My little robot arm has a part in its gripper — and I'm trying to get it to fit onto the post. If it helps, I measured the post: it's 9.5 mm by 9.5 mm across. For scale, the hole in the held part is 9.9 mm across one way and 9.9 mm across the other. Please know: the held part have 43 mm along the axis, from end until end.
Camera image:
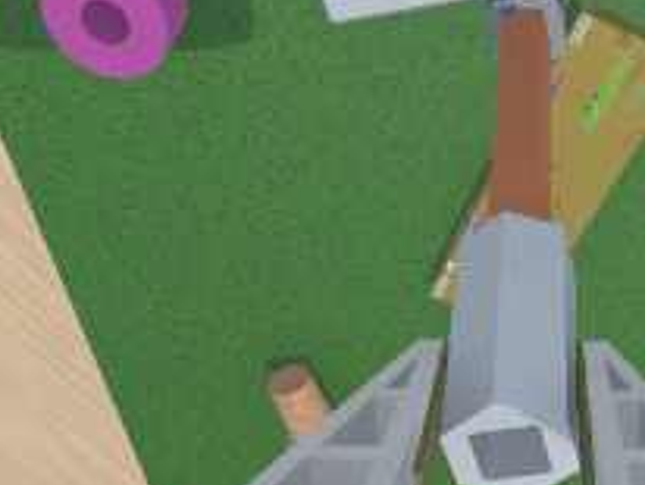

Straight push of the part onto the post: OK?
Yes. It's lined up and straight, so slide it straight on.
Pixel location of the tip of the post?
[520, 222]
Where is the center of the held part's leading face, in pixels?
[518, 258]
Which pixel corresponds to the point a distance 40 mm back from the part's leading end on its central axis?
[511, 435]
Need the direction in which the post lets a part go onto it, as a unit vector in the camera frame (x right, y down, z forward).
[0.01, -0.70, 0.72]
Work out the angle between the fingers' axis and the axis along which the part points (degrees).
20 deg
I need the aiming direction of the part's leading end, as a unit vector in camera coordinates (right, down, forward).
[0.01, -0.69, 0.72]
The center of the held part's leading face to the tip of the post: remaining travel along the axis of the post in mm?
10 mm
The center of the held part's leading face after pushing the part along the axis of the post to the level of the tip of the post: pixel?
[519, 223]
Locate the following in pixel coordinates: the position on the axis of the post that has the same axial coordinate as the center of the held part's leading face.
[518, 258]
